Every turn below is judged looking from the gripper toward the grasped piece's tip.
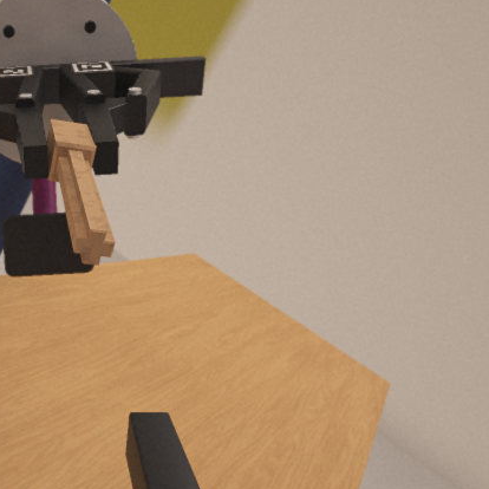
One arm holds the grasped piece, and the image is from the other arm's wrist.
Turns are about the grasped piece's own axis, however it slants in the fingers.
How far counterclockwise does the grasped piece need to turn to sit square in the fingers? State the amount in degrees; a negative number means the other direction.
-12

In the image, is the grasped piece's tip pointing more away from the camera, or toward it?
Toward

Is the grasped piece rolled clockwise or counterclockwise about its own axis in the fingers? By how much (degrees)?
12 deg counterclockwise
